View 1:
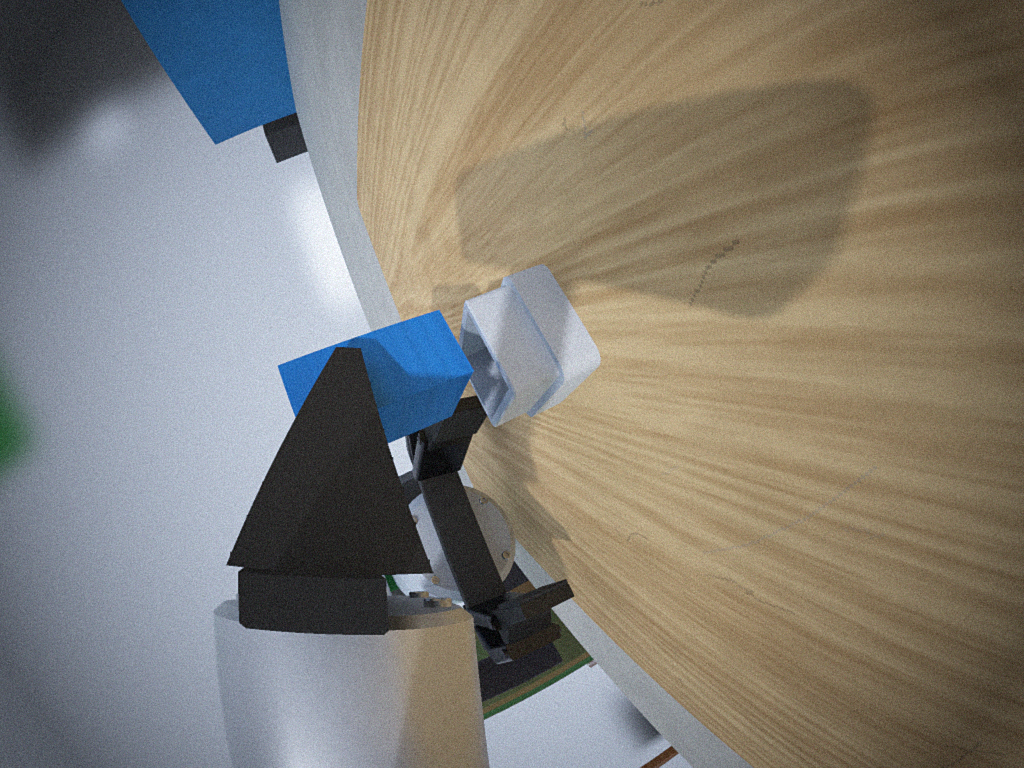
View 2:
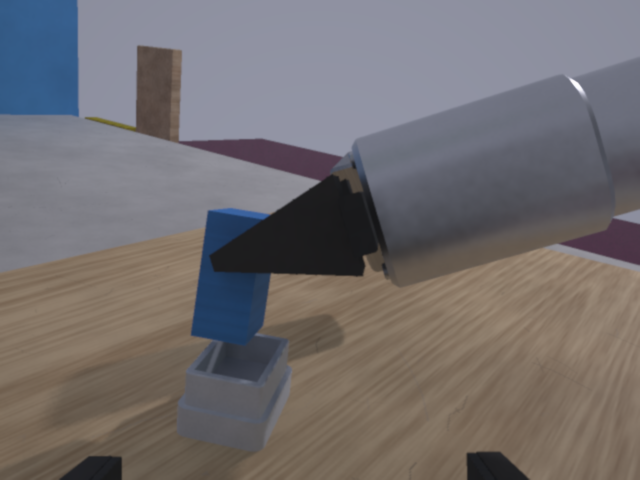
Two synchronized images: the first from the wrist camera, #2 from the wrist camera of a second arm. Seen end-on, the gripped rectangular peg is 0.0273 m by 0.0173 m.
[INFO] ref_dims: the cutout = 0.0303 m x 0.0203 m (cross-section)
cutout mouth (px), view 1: (480, 371)
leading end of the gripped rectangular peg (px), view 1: (445, 367)
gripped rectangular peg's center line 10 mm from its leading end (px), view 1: (410, 380)
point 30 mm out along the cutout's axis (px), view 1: (372, 420)
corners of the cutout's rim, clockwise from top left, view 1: (467, 311), (508, 388), (491, 419), (460, 359)
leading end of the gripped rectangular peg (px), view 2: (229, 330)
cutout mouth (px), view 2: (241, 354)
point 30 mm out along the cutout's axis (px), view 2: (247, 269)
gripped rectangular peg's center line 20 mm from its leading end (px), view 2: (237, 270)
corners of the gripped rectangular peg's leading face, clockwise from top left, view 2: (190, 335), (215, 317), (263, 325), (245, 345)
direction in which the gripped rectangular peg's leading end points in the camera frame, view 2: [-0.15, 0.98, 0.10]
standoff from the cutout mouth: 7.7 mm
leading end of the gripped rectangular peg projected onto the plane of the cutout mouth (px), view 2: (227, 351)
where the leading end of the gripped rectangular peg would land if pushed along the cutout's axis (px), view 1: (472, 355)
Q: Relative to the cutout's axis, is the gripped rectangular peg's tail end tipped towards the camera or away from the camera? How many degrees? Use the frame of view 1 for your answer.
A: 11 degrees towards
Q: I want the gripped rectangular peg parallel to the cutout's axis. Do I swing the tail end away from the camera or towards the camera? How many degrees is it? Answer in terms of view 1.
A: 11 degrees away
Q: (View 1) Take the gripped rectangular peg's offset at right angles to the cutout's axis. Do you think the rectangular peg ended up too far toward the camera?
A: No
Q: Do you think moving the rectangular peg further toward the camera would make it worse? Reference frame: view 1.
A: No
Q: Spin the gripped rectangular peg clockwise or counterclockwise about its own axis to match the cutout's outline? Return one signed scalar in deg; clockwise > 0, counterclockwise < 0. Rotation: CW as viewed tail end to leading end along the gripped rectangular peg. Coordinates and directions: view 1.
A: 4
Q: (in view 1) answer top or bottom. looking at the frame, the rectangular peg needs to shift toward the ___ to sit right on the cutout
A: bottom
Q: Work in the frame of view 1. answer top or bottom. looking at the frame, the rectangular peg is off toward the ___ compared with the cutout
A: top
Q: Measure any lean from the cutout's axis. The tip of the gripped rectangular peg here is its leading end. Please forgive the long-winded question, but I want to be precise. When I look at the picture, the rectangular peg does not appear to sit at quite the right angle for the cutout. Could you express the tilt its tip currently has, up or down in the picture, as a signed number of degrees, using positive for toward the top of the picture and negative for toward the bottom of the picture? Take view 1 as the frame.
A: -2°
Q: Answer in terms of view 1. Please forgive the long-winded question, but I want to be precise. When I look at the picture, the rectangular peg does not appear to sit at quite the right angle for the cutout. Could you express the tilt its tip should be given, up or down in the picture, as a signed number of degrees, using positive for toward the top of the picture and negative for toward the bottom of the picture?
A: +2°
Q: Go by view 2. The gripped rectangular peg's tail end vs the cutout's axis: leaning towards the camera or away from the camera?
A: away
